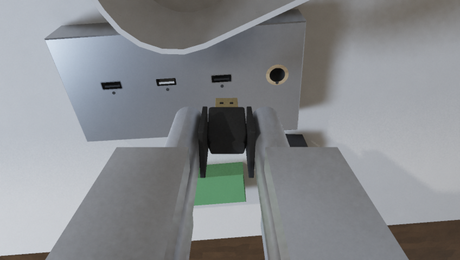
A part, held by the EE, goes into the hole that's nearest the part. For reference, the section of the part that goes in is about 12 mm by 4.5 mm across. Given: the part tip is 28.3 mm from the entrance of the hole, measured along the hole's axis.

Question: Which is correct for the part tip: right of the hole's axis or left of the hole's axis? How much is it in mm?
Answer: right, 2.9 mm

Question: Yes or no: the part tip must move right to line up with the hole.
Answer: no

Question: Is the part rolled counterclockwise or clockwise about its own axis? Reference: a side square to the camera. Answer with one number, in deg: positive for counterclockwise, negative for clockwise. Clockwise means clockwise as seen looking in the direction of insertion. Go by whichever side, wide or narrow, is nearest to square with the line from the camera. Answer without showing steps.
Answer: -0.9
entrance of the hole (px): [221, 78]
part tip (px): [226, 101]
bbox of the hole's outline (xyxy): [211, 74, 231, 82]
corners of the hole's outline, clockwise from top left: [211, 75], [231, 74], [231, 81], [211, 82]
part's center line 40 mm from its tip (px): [227, 147]
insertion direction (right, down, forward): [-0.01, -0.59, 0.81]
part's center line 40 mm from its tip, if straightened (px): [227, 147]
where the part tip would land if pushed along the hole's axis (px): [226, 77]
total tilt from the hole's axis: 0.0°
